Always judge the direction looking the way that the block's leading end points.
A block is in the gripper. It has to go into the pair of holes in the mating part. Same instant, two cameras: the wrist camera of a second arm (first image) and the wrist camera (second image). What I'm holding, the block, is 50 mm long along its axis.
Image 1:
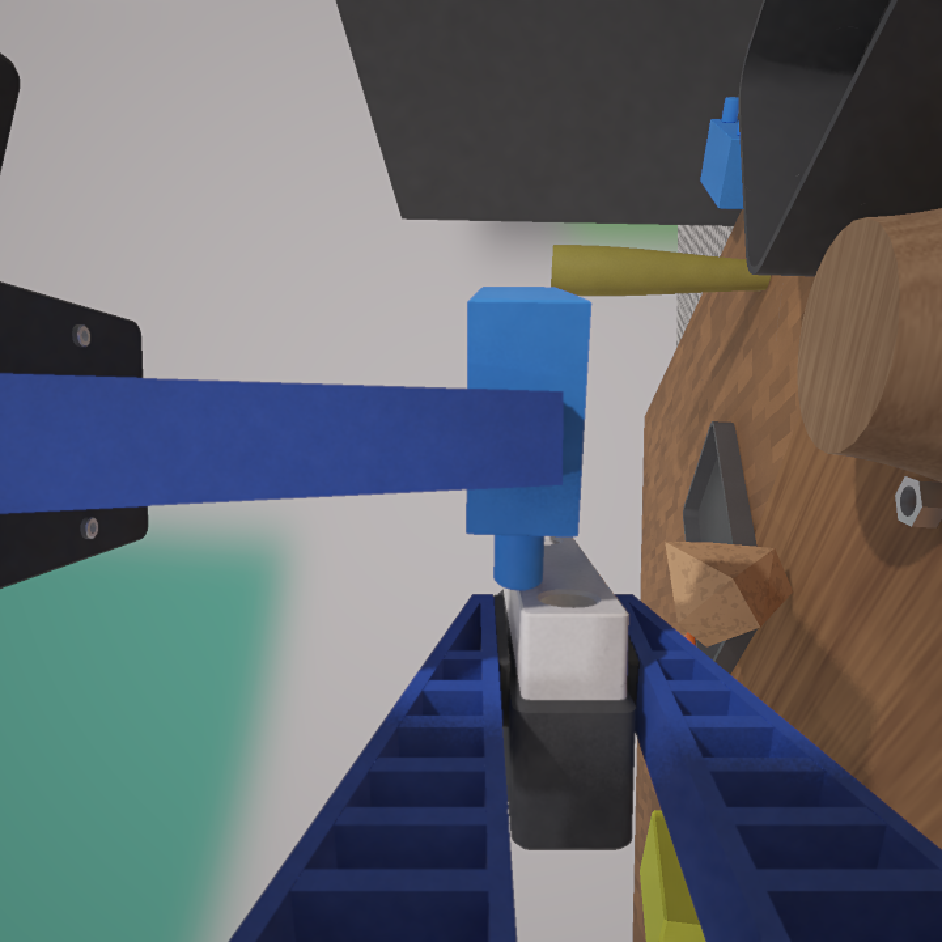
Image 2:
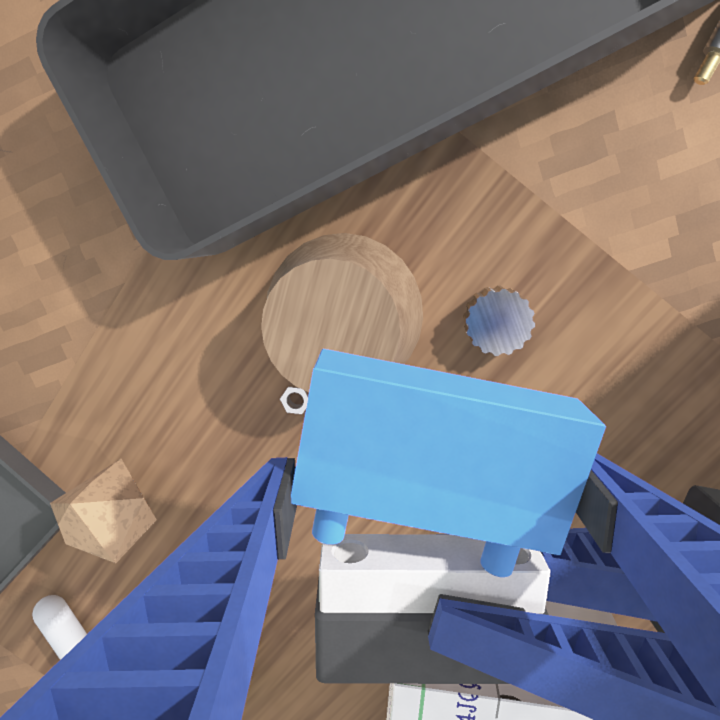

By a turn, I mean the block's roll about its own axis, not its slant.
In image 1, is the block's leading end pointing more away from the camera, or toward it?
Away
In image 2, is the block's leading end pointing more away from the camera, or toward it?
Away
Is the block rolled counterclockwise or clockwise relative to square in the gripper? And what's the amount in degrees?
2° clockwise
